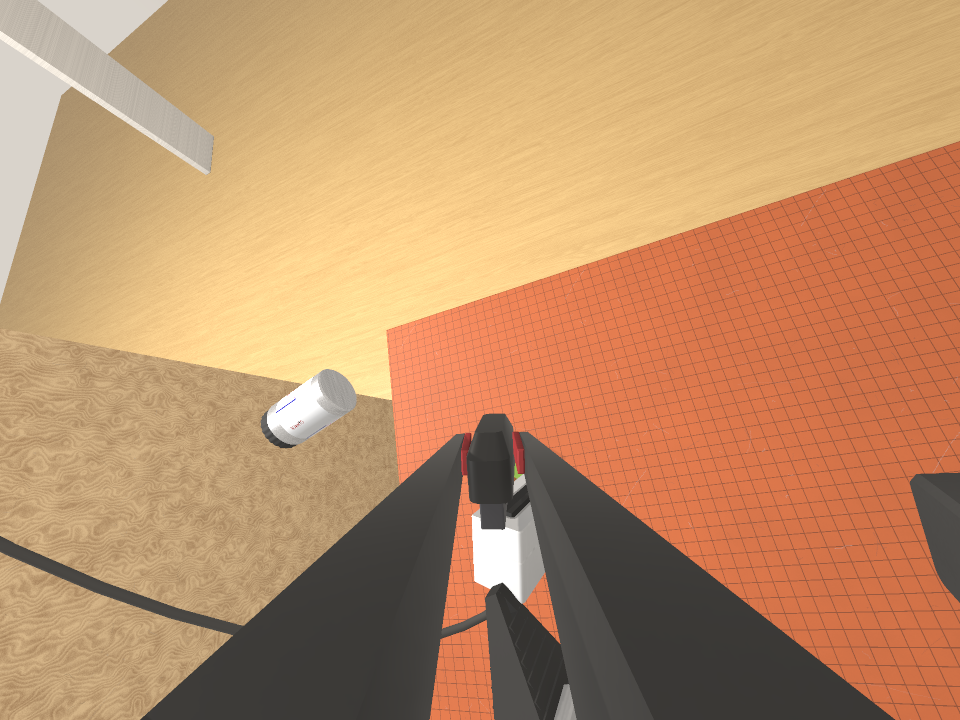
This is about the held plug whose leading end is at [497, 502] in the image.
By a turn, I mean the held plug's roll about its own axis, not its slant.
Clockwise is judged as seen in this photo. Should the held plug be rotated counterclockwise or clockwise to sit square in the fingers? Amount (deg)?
Counterclockwise, 6°
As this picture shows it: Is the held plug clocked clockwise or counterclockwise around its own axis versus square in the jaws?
Clockwise
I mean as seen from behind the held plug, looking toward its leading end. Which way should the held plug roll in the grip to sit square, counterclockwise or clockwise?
Counterclockwise
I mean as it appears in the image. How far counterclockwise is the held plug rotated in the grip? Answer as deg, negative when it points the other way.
-6
